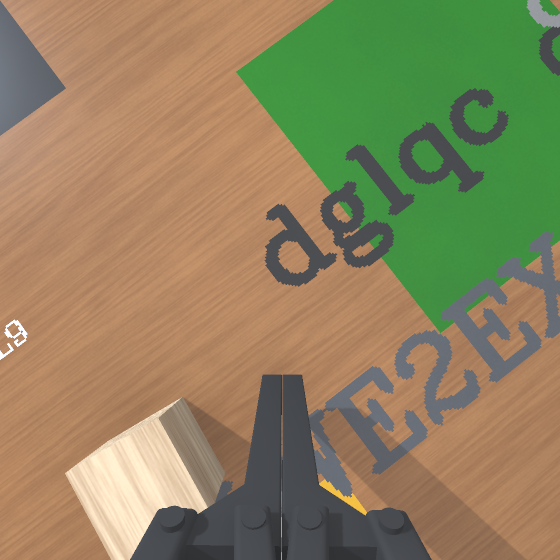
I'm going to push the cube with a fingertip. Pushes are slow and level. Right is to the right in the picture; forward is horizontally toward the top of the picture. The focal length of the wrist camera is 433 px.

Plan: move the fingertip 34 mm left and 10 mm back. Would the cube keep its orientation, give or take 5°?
No.

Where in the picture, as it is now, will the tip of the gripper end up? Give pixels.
[168, 421]

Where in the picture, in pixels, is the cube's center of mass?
[153, 472]
